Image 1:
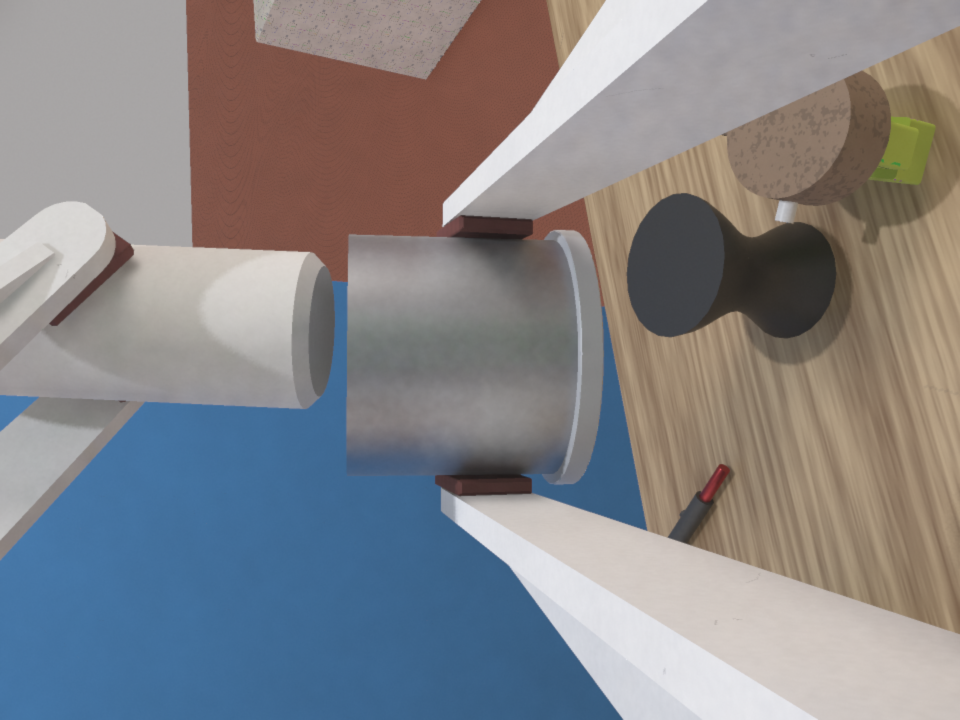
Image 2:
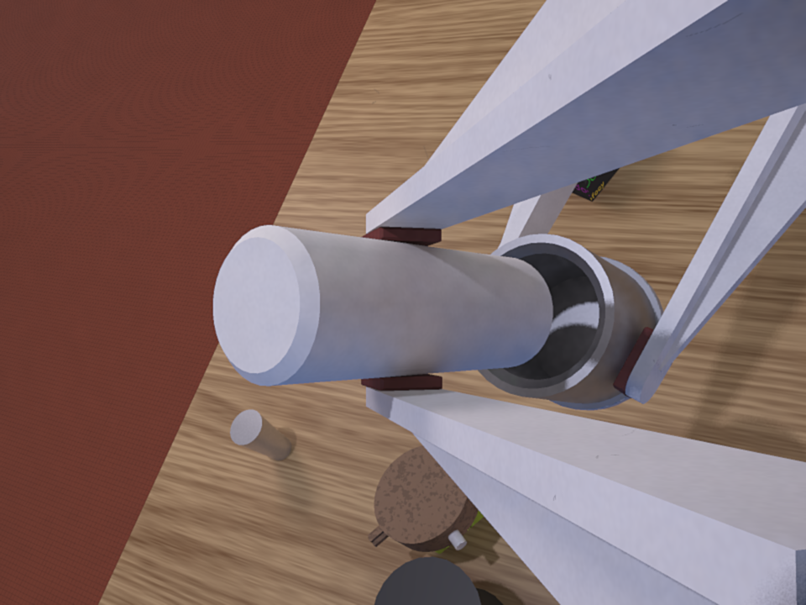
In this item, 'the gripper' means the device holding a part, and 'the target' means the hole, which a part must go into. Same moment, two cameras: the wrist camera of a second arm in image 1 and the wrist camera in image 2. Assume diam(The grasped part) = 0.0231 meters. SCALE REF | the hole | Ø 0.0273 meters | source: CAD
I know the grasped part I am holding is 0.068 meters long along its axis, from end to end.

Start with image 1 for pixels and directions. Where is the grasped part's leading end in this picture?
(322, 331)
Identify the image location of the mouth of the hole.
(347, 355)
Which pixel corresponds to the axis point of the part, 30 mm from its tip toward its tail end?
(121, 322)
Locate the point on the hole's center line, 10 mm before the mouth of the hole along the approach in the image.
(278, 354)
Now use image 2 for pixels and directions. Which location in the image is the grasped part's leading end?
(508, 312)
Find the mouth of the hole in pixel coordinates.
(533, 314)
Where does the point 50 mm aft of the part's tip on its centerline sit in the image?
(341, 307)
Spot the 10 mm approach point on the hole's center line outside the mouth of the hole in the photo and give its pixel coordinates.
(512, 307)
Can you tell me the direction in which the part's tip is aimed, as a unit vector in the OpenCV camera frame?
[0.64, 0.03, 0.77]
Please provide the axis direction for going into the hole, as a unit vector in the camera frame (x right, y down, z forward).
[0.56, 0.15, 0.82]
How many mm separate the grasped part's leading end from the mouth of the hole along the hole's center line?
3.7 mm
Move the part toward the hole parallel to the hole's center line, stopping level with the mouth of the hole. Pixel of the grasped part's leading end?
(516, 314)
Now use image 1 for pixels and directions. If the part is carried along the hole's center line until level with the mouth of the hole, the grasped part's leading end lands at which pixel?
(348, 331)
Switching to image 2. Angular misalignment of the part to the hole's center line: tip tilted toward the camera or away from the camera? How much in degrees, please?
toward, 4 degrees
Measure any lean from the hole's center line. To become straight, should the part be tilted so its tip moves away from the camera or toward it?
It should be tilted so its tip moves away from the camera.
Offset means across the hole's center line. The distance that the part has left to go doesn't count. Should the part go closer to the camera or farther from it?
Closer
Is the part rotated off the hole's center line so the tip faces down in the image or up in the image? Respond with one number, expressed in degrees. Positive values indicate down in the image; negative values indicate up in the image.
-9
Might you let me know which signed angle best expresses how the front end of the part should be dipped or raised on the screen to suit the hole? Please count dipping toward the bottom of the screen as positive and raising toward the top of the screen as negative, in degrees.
+9°
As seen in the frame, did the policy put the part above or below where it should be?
Below
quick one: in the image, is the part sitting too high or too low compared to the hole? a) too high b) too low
b
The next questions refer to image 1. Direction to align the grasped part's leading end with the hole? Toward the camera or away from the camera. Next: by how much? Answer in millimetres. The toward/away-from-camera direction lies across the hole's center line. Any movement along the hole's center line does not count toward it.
toward, 1.8 mm
